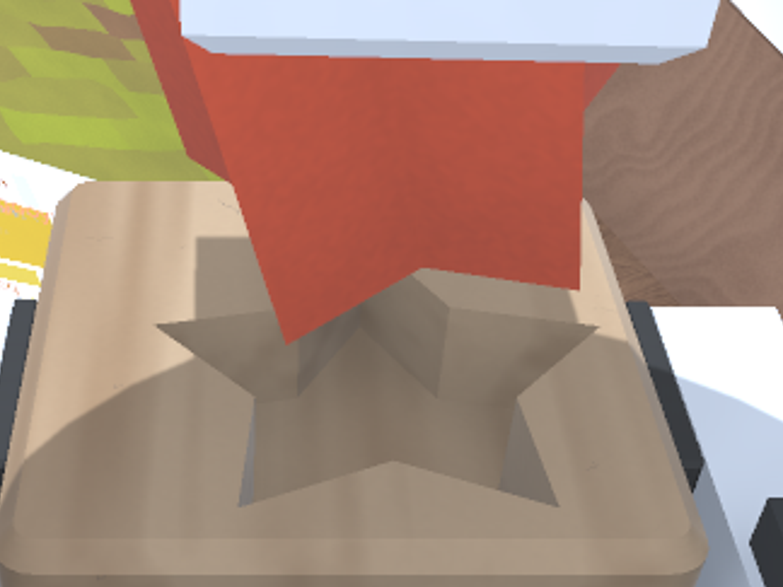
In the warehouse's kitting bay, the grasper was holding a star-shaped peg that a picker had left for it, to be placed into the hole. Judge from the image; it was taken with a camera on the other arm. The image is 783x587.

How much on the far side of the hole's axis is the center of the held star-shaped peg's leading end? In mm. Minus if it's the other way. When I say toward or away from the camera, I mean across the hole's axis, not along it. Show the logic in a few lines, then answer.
Leading end at [408, 177], hole at [382, 370]
Gap along the axis ≈ 17.0 mm
Pushed straight in, it lands at [388, 370]
Its miss has a component of 0.6 px further from the camera
Scale that way ≈ 7.63 px/mm
Offset = 0.6 / 7.63 = 0.1 mm
=> 0.1
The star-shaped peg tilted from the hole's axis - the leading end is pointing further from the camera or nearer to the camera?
further
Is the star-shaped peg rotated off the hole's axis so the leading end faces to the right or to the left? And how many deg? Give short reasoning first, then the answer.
Leading end at [408, 177]
10 mm back along its center line: [391, 68]
If it were straight, that would be at [422, 37]
The difference has a component of 28.0 px to the left
At about 15.57 px/mm, that's 28.0 / 15.57 = 1.8 mm
Its tail end leans asin(1.8 / 10) = 10° that way, so its leading end points to the right
=> right, 10°
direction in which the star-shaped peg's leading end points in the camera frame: [0.21, 0.42, 0.89]
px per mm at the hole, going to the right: 12.4
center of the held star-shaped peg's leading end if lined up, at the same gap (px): [401, 177]
